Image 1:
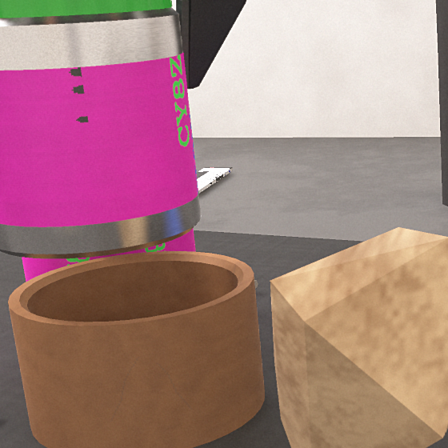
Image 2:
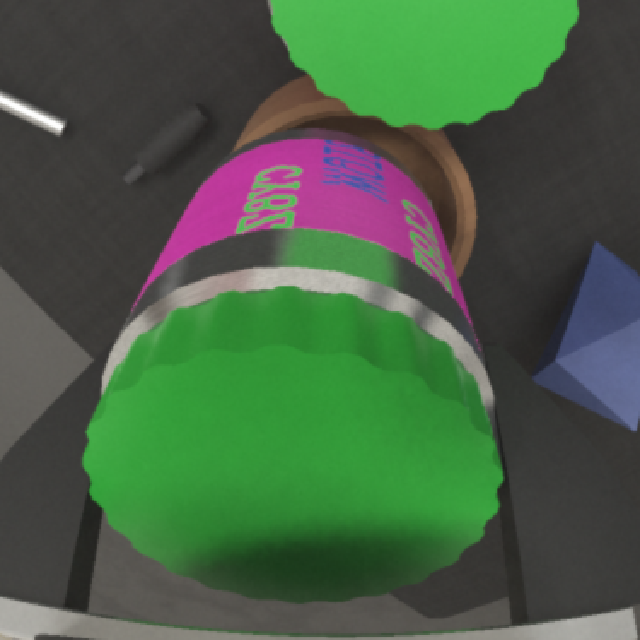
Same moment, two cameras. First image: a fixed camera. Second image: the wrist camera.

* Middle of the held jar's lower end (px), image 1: (97, 231)
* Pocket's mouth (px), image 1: (134, 284)
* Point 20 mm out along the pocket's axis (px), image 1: (126, 223)
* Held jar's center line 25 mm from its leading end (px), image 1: (85, 151)
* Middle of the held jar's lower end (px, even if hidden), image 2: (311, 249)
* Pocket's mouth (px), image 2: (343, 230)
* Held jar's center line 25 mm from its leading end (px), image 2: (306, 305)
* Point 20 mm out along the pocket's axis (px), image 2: (344, 265)
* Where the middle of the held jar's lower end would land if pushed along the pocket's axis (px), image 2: (314, 218)
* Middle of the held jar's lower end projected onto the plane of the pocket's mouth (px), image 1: (105, 286)
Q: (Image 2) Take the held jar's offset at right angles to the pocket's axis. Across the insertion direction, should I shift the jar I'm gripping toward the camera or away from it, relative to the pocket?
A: I should shift it away from the camera.
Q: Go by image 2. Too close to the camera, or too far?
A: Too close.
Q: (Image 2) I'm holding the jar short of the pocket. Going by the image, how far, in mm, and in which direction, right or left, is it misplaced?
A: 8.3 mm, left
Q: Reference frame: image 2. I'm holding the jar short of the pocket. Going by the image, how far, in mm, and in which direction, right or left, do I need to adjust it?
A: 8.3 mm, right
